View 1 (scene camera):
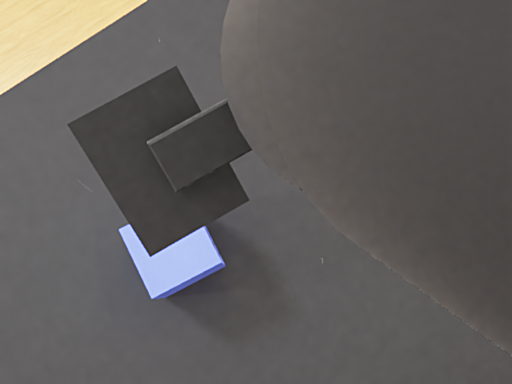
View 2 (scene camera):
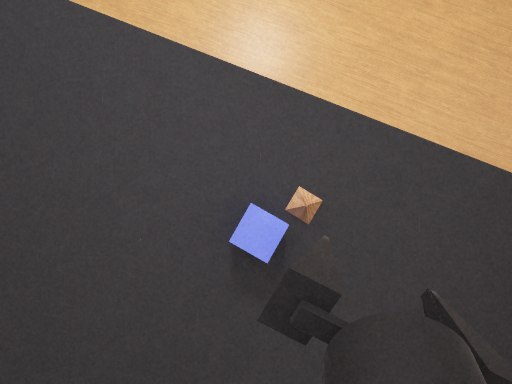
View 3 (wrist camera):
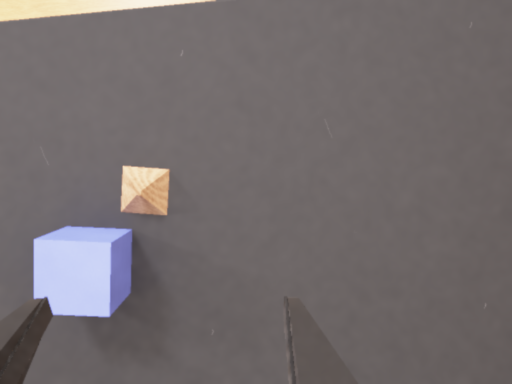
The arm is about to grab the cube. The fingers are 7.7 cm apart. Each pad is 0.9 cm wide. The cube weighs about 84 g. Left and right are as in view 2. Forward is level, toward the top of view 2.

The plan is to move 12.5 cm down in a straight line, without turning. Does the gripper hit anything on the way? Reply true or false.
false
